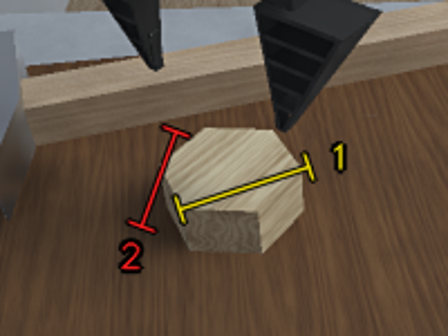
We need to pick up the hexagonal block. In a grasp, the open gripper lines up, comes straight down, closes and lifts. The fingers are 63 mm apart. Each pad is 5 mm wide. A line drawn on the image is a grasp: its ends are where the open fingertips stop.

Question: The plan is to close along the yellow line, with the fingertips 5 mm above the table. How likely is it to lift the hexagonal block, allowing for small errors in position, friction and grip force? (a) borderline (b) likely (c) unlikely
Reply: c
